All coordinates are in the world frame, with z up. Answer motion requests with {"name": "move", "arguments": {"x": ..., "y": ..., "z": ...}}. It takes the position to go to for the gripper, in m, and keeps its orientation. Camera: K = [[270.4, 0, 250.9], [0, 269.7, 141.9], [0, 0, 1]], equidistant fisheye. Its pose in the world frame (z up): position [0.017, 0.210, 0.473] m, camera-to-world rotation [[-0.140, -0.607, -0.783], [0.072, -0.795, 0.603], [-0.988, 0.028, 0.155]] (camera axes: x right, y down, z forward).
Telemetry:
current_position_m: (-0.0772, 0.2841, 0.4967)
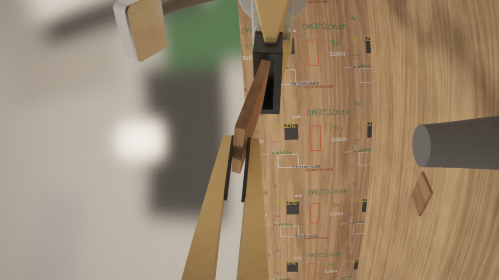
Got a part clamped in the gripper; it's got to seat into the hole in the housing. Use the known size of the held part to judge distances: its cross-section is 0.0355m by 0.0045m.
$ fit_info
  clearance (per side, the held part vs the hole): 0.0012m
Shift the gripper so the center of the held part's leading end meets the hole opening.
{"name": "move", "arguments": {"x": -0.0830, "y": 0.2898, "z": 0.4945}}
